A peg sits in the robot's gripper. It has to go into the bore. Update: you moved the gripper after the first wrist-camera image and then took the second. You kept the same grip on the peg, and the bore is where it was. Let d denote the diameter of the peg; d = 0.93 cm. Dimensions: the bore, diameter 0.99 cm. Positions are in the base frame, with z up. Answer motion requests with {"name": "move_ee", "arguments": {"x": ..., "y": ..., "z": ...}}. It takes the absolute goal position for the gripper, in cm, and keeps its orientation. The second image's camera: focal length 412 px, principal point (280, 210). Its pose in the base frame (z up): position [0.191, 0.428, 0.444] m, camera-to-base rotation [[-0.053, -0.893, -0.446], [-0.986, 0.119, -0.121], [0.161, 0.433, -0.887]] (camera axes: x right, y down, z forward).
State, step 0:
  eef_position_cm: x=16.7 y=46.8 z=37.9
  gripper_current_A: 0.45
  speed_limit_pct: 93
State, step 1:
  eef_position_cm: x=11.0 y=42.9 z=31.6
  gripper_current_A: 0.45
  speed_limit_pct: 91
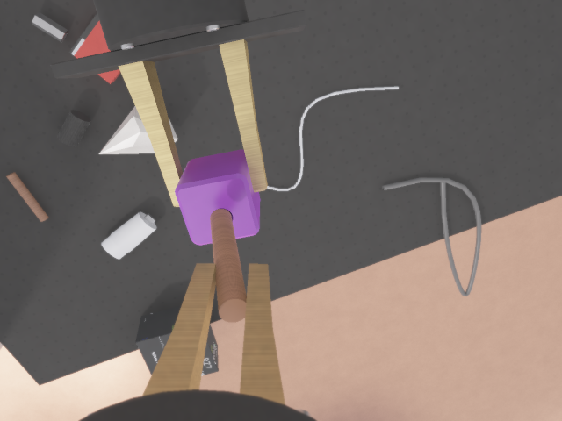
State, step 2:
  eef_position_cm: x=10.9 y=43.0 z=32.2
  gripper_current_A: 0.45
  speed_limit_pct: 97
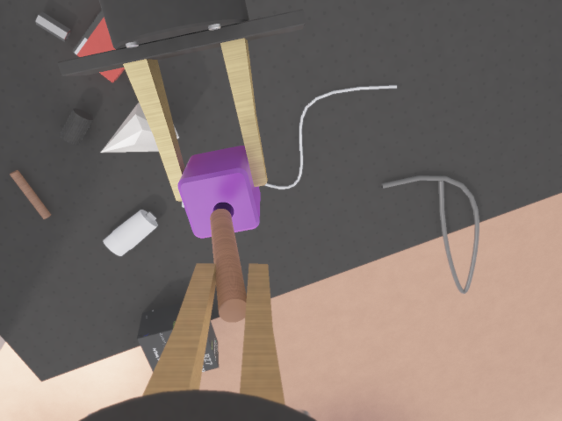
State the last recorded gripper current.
0.45 A

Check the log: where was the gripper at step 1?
x=11.0 y=42.9 z=31.6

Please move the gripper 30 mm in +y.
{"name": "move_ee", "arguments": {"x": 10.9, "y": 46.0, "z": 32.2}}
